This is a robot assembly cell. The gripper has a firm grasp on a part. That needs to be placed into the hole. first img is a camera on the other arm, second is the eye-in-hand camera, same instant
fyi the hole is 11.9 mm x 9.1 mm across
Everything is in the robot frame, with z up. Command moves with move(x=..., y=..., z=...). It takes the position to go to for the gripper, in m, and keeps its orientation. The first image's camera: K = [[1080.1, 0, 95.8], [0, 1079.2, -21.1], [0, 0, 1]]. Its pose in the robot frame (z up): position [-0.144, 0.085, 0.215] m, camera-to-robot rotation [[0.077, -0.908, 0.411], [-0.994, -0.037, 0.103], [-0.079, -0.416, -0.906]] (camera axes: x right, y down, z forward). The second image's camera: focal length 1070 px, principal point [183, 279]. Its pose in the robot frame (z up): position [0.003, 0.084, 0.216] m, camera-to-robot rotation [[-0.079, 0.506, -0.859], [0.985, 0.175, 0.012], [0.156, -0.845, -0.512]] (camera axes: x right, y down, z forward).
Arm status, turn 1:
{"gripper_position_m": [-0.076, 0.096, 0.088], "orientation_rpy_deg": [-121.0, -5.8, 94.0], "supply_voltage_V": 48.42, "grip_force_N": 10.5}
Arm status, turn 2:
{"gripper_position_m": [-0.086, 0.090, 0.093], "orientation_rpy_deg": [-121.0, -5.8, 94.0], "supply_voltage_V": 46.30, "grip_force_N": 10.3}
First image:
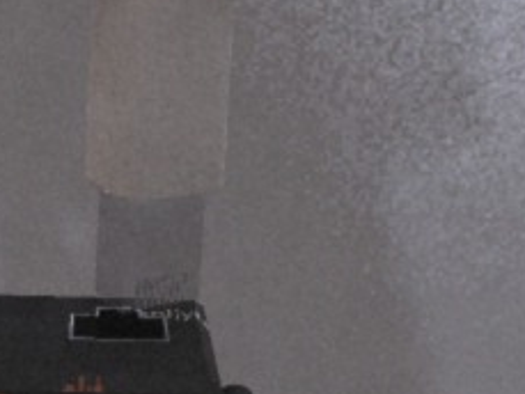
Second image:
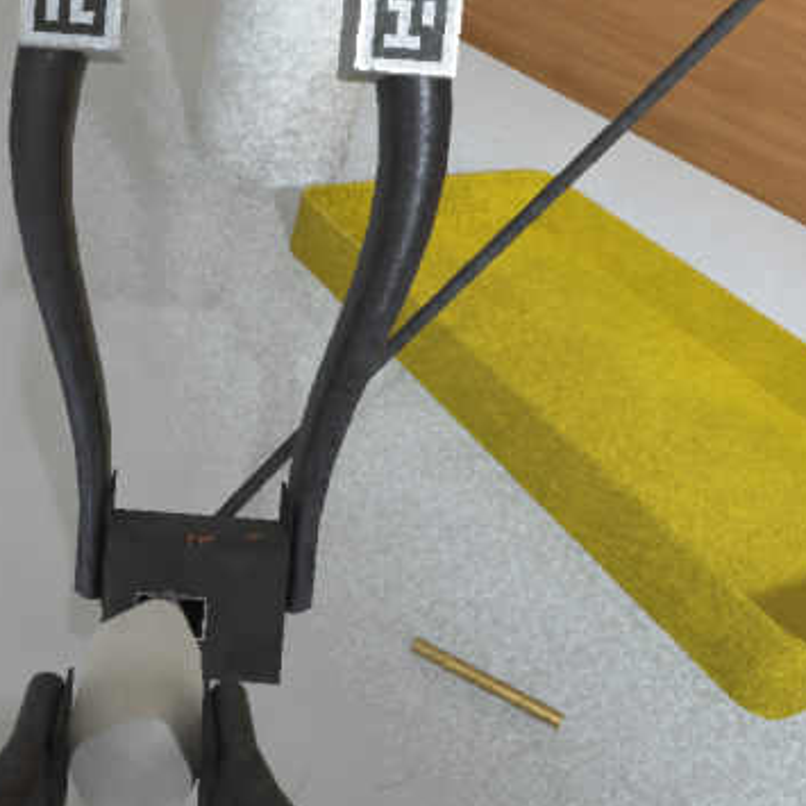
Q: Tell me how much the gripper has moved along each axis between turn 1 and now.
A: [-0.010, -0.006, 0.005]
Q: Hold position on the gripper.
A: move(x=-0.086, y=0.090, z=0.093)
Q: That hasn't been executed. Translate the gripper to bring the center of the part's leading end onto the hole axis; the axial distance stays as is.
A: move(x=-0.086, y=0.093, z=0.093)
